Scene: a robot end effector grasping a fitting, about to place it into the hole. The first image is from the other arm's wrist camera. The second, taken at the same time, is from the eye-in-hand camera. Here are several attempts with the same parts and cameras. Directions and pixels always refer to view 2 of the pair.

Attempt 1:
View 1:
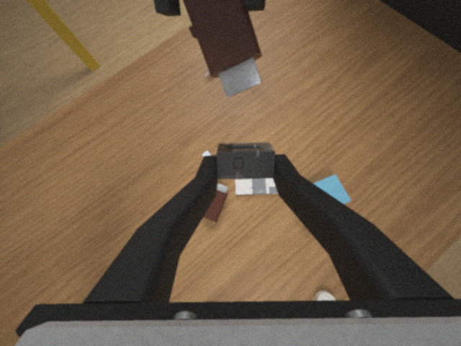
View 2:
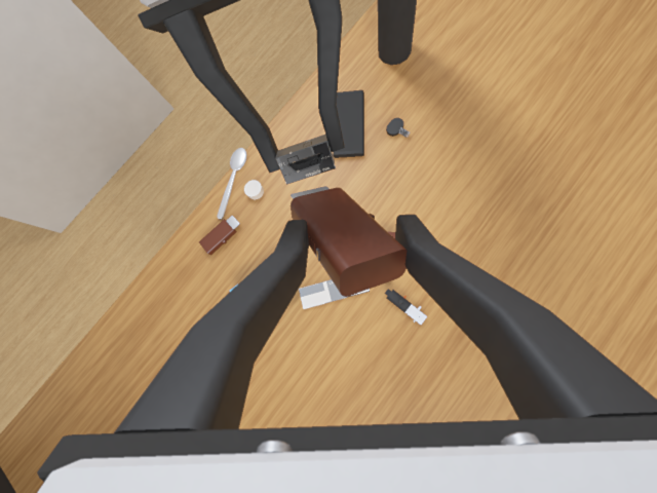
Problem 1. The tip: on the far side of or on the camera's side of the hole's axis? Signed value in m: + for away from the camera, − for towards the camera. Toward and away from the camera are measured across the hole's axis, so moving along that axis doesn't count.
0.006
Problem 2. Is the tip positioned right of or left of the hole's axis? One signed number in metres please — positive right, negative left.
0.002
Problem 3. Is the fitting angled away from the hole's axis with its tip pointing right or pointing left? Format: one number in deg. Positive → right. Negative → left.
-22
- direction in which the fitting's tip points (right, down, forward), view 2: [-0.40, -0.55, 0.73]

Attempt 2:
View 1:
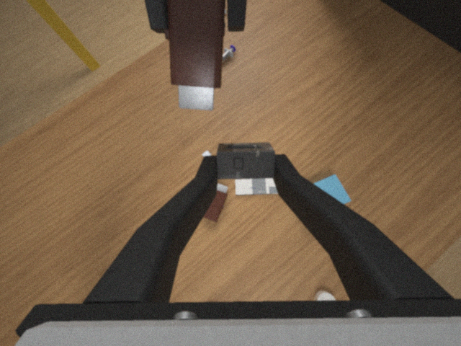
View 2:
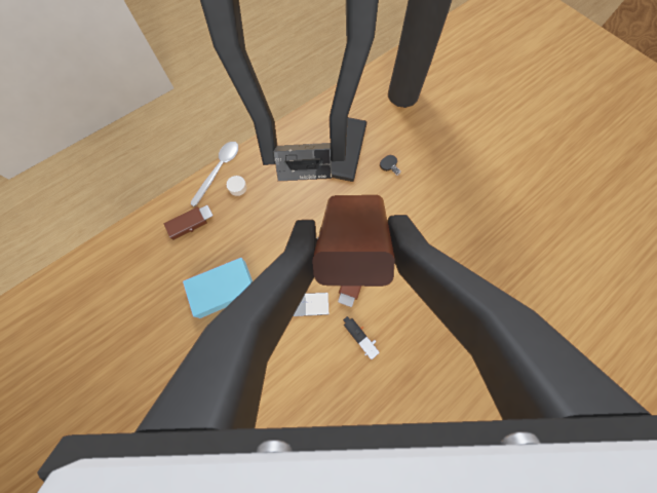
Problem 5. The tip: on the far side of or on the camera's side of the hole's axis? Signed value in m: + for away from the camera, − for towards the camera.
0.013
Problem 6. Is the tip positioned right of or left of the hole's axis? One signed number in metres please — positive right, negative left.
0.028
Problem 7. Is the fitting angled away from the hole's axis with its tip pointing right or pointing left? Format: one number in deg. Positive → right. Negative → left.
5
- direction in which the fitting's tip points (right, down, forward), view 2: [0.09, -0.50, 0.86]
